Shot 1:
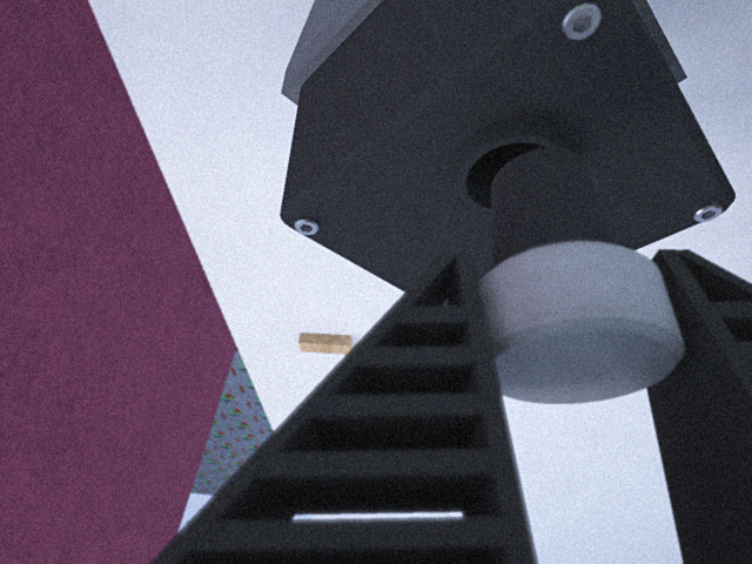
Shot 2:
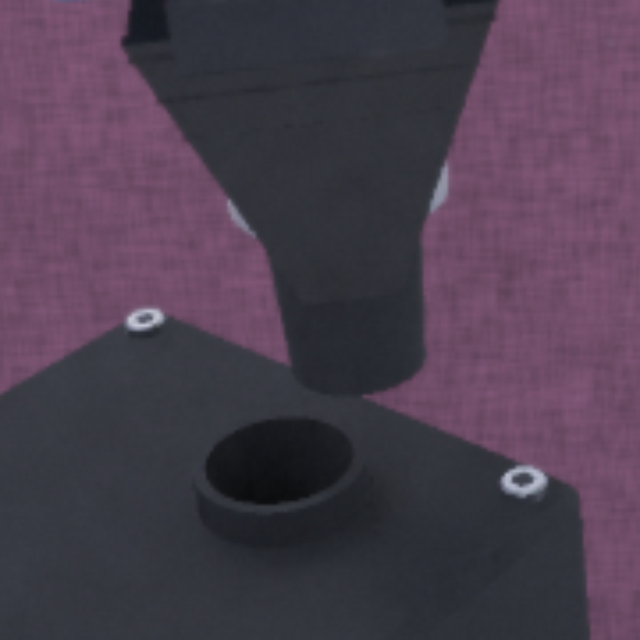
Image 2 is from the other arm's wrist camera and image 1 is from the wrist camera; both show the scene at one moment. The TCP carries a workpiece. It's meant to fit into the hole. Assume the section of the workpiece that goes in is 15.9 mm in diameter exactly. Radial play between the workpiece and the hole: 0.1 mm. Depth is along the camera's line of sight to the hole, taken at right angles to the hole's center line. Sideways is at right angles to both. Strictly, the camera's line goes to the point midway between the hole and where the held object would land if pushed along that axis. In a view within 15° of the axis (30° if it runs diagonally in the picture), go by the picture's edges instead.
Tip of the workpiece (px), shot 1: x=540, y=186
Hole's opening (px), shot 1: x=512, y=179
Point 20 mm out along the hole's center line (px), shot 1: x=530, y=272
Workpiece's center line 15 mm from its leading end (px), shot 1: x=555, y=269
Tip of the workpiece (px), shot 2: x=358, y=361
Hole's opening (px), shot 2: x=279, y=459
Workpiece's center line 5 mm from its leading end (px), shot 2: x=353, y=319
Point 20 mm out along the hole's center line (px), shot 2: x=255, y=300
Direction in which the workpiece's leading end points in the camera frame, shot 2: [0.12, 0.90, 0.42]
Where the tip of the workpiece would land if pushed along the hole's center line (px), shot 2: x=369, y=451
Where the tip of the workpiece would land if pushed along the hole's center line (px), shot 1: x=528, y=133
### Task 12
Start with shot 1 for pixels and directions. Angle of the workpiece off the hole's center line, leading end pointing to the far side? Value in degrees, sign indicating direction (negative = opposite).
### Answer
1
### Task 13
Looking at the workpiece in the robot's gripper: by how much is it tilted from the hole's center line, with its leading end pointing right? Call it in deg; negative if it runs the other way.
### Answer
2
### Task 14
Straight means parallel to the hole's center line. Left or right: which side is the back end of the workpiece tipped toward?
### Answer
Left
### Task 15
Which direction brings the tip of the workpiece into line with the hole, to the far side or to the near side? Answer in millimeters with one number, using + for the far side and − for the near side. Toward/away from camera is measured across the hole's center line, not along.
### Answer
9
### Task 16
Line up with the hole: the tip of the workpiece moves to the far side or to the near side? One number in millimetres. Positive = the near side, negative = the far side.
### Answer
-9
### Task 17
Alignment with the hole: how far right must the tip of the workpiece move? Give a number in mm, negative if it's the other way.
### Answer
-4
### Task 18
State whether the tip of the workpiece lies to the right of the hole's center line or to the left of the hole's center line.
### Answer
Right
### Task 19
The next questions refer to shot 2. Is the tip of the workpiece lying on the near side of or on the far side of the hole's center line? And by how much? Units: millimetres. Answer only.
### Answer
1 mm to the near side
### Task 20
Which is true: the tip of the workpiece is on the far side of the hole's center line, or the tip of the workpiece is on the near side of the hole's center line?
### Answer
Near side
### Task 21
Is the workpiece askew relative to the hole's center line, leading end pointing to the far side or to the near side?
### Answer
Near side
